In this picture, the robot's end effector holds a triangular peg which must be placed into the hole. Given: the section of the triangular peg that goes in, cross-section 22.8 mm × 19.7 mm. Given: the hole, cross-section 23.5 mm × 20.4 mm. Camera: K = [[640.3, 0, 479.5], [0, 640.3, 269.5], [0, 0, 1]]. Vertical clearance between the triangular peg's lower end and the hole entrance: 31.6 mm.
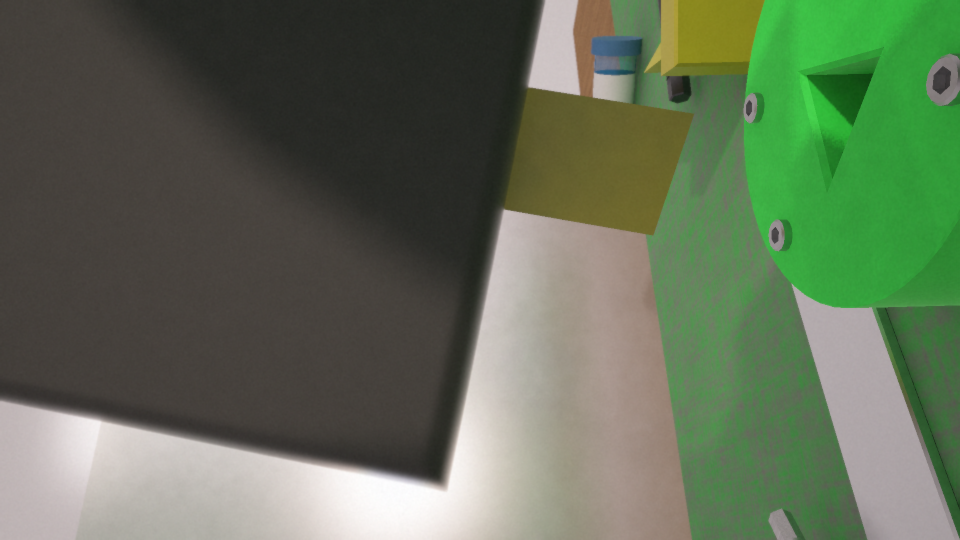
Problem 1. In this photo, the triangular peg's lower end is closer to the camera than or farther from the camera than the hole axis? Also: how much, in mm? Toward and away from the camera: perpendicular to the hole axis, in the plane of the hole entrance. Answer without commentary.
9 mm closer
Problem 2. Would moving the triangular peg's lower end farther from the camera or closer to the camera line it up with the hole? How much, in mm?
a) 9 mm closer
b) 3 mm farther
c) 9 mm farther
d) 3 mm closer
c
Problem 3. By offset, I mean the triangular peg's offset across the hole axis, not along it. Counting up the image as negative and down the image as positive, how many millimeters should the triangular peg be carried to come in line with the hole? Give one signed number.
-8 mm
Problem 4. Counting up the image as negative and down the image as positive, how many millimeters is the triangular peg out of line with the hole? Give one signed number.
+8 mm
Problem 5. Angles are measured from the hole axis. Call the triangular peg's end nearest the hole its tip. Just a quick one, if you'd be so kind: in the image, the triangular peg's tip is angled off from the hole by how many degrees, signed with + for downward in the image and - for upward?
+10.6°
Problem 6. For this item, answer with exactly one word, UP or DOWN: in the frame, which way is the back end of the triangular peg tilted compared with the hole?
UP
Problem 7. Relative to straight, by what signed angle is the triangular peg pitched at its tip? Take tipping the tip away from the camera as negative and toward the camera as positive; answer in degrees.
+6.6°
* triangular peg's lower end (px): (669, 158)
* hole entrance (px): (832, 105)
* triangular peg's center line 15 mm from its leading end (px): (581, 144)
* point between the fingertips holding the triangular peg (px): (479, 150)
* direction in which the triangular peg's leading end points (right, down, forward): [0.98, 0.18, -0.07]
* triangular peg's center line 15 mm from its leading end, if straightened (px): (580, 161)
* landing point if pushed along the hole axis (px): (856, 154)
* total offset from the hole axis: 12 mm
